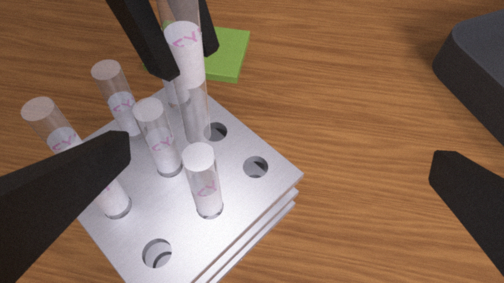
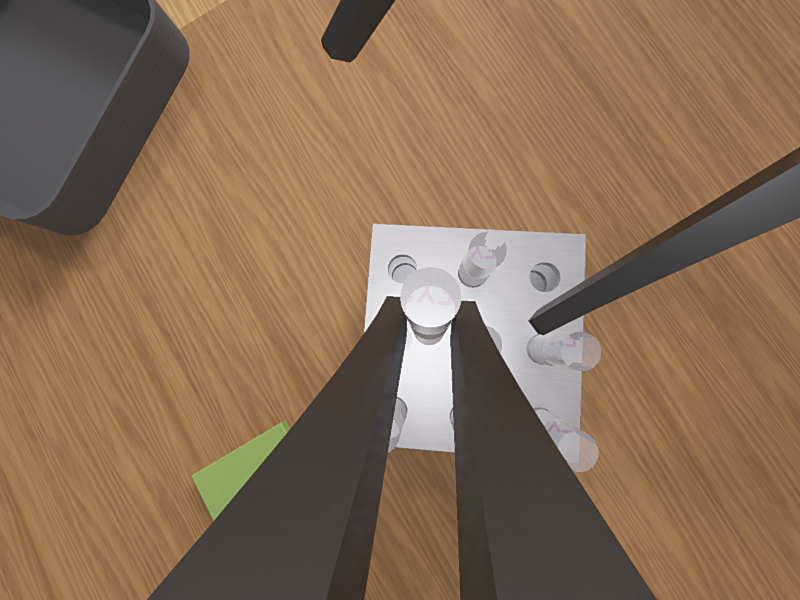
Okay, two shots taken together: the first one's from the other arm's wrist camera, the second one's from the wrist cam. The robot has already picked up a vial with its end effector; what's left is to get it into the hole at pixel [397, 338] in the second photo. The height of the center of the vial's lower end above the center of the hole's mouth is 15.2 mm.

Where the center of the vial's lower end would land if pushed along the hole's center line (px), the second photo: (428, 331)
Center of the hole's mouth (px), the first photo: (215, 131)
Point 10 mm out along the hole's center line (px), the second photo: (395, 338)
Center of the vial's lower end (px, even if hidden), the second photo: (428, 330)
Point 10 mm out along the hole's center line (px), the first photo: (213, 121)
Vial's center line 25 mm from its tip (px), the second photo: (429, 324)
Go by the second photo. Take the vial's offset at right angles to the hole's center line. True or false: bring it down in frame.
True
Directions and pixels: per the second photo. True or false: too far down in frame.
False
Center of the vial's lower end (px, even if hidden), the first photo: (198, 135)
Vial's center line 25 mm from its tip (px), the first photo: (193, 104)
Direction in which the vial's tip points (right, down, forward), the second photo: [0.06, 0.15, 0.99]
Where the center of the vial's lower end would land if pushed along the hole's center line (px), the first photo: (201, 151)
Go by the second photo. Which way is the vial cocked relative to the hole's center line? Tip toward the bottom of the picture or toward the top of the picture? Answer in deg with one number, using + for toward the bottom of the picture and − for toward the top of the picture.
3
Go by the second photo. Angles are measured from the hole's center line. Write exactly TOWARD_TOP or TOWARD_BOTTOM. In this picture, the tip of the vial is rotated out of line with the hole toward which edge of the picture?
TOWARD_BOTTOM
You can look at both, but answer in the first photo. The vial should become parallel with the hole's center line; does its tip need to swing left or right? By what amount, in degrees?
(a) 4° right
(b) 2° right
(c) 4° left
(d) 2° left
b
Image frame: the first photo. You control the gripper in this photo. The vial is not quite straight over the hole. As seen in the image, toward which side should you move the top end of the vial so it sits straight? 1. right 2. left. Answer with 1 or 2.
2
